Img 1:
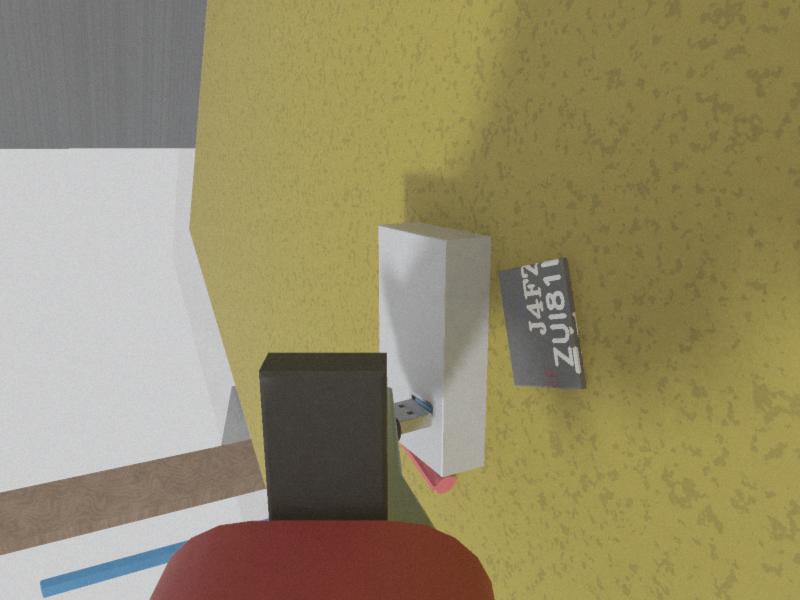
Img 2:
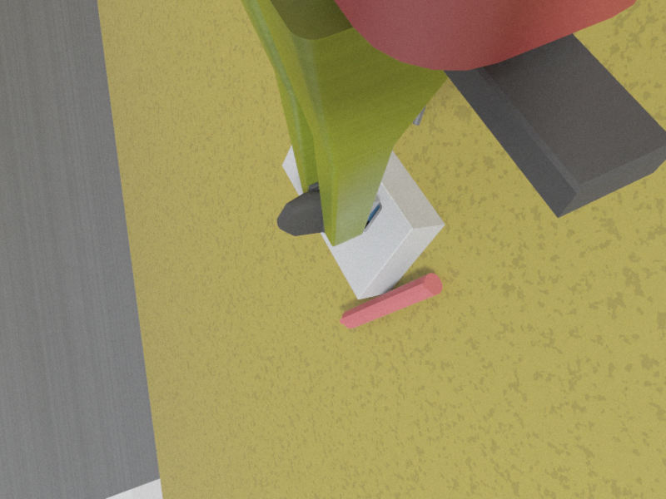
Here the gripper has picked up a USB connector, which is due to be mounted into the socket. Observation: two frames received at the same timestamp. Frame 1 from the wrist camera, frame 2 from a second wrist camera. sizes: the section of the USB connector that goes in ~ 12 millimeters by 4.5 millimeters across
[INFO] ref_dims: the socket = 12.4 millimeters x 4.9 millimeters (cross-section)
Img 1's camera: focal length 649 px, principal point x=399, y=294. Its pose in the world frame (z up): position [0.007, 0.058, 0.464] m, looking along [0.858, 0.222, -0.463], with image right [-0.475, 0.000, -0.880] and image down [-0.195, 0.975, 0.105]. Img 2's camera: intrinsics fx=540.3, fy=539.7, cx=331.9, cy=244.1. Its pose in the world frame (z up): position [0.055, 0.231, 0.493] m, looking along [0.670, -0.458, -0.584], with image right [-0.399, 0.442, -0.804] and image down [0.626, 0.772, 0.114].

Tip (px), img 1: x=421, y=412
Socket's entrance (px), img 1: x=421, y=407
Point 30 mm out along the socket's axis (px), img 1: x=333, y=426
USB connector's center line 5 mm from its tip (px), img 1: x=407, y=415
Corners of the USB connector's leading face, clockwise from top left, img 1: x=411, y=398, x=432, y=413, x=431, y=426, x=411, y=410
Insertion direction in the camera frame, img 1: [0.88, -0.11, 0.46]
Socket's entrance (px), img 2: x=369, y=213
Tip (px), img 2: x=369, y=206
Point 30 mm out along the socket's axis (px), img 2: x=300, y=220
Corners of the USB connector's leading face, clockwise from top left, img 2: x=374, y=191, x=381, y=201, x=364, y=222, x=358, y=212
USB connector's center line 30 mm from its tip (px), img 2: x=301, y=214
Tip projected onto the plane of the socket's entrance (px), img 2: x=373, y=206
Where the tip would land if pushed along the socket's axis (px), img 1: x=426, y=410
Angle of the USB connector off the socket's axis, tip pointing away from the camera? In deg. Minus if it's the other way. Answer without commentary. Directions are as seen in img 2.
+2
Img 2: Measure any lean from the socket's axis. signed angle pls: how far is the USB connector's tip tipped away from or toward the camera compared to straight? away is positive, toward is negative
+2°
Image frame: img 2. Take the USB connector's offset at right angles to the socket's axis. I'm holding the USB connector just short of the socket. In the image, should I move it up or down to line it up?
down
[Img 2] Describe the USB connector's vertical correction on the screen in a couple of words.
Move it down
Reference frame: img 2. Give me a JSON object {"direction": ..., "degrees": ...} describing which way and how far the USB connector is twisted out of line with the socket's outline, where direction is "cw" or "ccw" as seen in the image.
{"direction": "cw", "degrees": 3}
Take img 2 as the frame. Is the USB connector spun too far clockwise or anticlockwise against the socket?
clockwise
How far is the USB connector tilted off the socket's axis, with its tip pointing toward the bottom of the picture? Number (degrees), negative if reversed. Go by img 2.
-1
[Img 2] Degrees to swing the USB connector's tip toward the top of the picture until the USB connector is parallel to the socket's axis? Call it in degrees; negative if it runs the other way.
-1
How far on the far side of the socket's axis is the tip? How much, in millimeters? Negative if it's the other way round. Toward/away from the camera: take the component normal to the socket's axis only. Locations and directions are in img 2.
-3
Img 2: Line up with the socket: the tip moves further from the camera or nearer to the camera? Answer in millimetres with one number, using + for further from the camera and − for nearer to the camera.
+3
